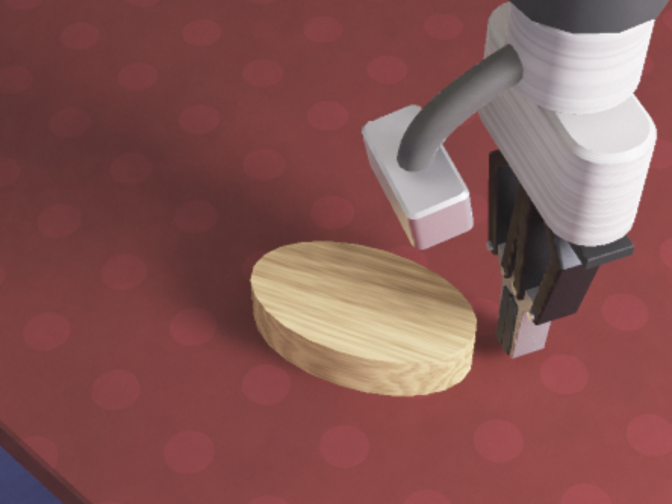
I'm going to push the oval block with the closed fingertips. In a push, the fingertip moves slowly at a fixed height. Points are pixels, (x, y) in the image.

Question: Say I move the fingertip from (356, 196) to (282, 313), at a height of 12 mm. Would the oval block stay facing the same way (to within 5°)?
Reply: No
